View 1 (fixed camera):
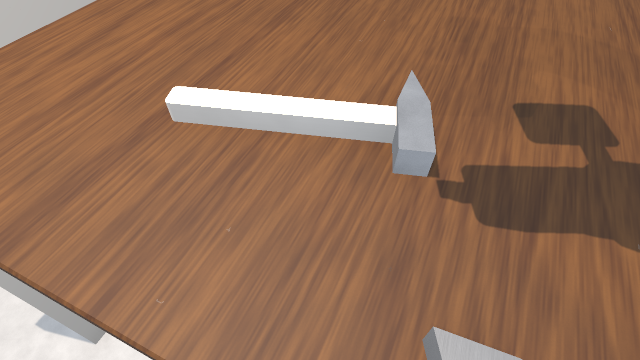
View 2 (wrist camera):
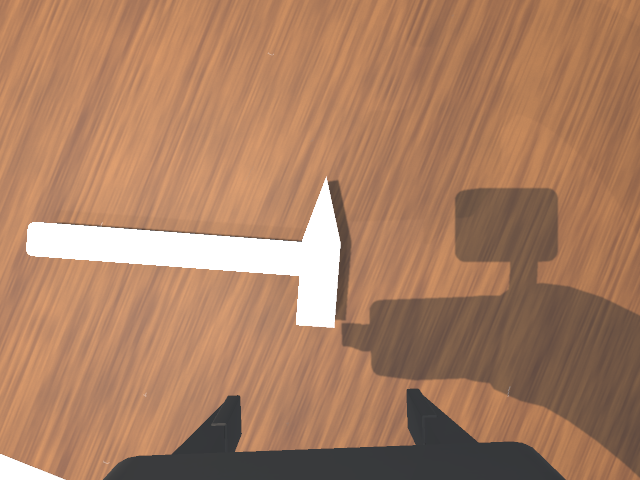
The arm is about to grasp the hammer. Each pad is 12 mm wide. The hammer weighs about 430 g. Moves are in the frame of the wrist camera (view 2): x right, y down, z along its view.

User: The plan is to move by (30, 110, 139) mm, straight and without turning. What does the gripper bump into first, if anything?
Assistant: The triangular solid steel block

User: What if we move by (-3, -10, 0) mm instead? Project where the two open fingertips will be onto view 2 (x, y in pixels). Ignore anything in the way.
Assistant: (232, 388) and (397, 382)

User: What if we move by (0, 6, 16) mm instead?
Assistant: (249, 411) and (397, 406)
